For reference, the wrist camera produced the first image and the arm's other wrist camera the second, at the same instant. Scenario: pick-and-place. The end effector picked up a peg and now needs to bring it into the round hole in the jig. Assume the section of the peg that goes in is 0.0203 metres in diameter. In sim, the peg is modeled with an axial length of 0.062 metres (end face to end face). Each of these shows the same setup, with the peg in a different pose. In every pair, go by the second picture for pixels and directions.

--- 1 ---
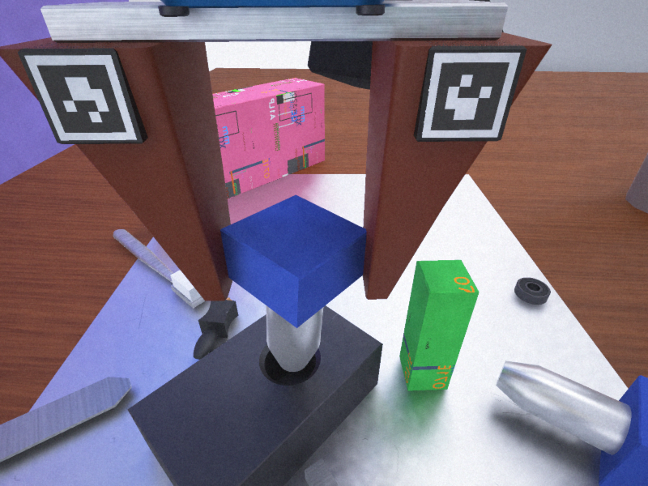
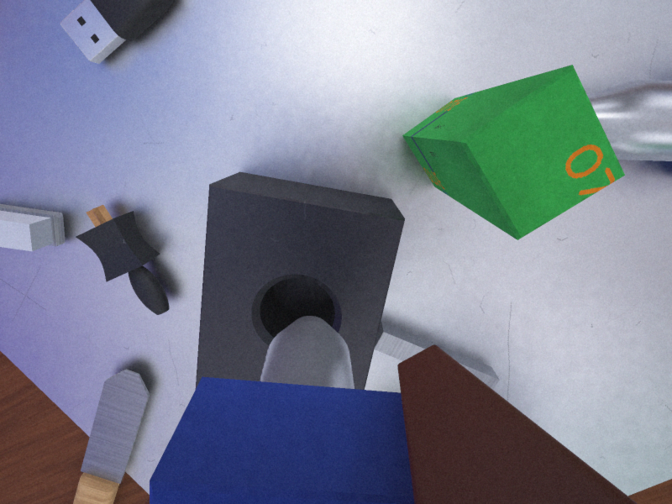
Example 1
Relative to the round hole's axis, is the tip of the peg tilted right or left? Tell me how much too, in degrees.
3.1° left
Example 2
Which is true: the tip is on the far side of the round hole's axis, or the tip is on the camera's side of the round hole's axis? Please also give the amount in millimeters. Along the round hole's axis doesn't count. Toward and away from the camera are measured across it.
1.9 mm to the far side
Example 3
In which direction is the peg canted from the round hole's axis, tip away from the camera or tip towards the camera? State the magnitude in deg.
2.7° away
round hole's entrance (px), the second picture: (296, 316)

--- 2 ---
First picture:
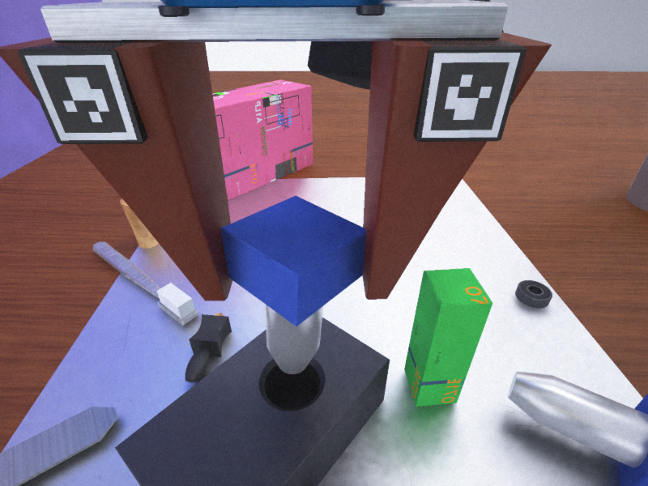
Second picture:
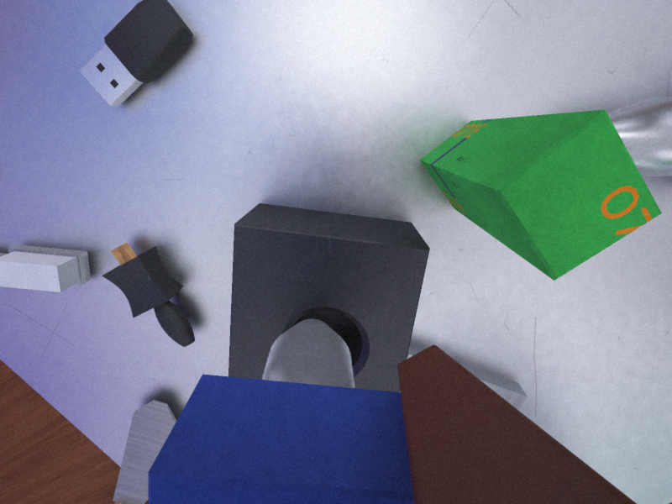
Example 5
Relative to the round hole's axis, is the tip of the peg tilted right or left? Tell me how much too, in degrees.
2.6° left
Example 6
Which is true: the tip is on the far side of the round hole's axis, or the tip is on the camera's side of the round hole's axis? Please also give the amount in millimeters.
4.5 mm to the camera's side
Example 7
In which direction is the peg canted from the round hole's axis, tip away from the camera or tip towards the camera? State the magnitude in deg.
3.4° away
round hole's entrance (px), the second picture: (324, 347)

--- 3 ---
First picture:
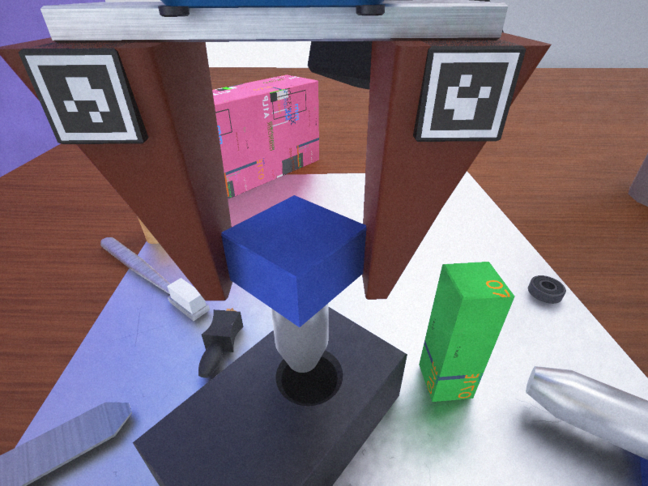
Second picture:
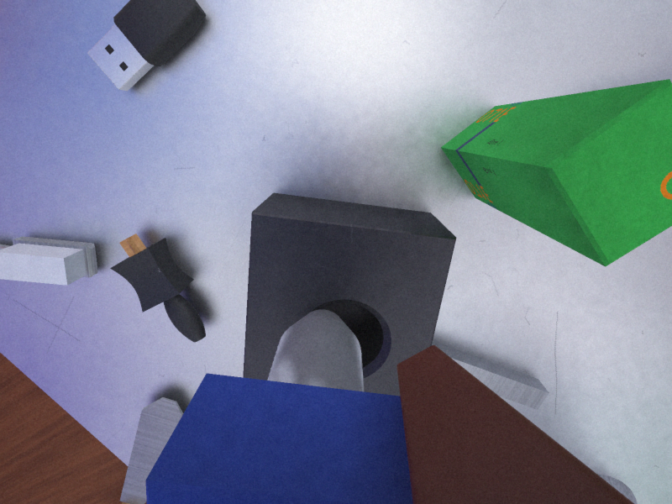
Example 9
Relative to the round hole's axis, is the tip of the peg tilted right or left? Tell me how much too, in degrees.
0.0°
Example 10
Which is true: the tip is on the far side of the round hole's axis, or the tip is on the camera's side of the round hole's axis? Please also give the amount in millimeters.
3.7 mm to the camera's side
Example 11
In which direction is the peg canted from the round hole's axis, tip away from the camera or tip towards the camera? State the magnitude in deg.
0.0°
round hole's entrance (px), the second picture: (344, 342)
